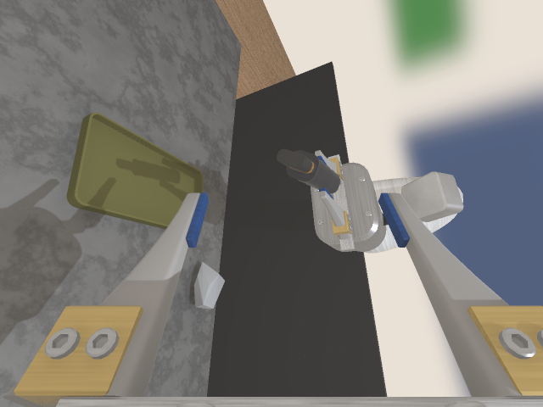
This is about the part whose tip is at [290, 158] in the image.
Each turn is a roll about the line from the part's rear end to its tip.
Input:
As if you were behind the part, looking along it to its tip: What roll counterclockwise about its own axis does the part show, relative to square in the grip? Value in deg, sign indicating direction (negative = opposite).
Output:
32
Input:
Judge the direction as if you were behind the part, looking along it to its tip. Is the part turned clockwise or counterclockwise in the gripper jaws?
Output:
Counterclockwise
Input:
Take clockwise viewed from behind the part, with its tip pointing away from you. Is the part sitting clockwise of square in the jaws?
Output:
No
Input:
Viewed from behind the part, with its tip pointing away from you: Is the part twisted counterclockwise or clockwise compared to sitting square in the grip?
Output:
Counterclockwise
